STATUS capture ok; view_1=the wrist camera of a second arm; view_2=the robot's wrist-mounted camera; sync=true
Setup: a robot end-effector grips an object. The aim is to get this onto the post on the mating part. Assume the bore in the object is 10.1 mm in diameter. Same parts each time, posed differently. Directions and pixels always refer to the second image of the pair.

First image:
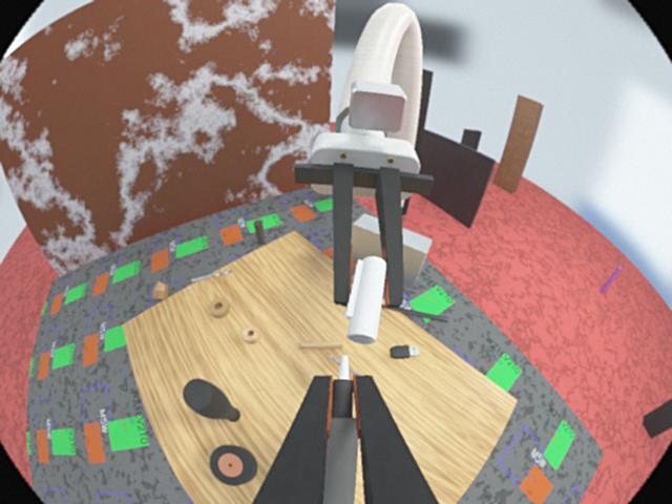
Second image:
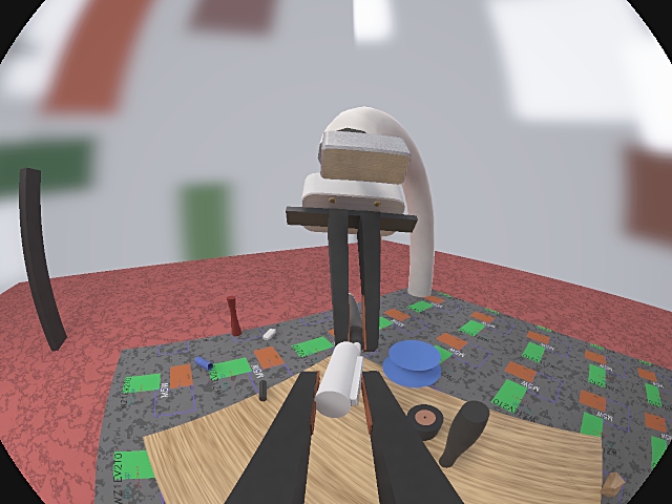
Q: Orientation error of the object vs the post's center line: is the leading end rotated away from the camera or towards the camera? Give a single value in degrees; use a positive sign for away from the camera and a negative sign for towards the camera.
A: -1

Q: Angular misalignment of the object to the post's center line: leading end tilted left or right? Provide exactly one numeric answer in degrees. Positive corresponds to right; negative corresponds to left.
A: 9

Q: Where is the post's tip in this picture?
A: (358, 354)

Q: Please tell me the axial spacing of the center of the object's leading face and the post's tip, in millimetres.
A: 6.7

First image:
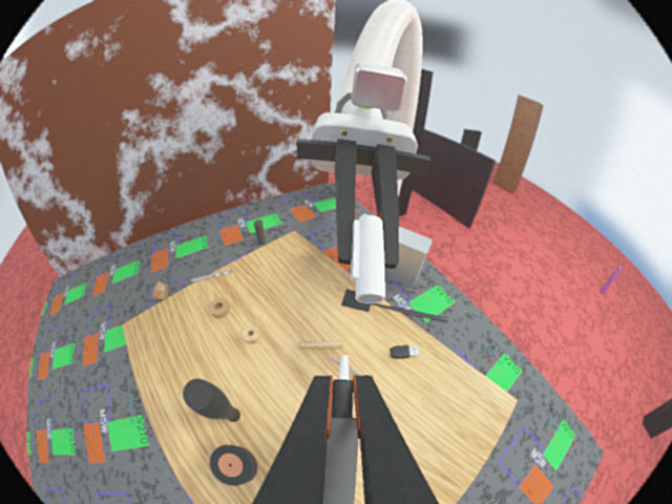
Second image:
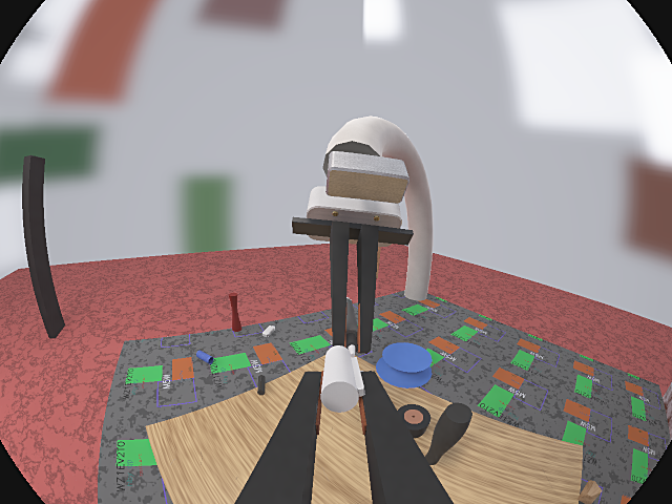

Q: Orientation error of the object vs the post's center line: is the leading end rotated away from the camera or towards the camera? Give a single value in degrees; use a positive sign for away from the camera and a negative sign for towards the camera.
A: 7

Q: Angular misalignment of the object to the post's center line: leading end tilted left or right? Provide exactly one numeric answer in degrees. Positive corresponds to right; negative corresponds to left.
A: -1

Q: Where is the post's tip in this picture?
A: (352, 355)

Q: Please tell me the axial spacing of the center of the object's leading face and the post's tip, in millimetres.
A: 23.0
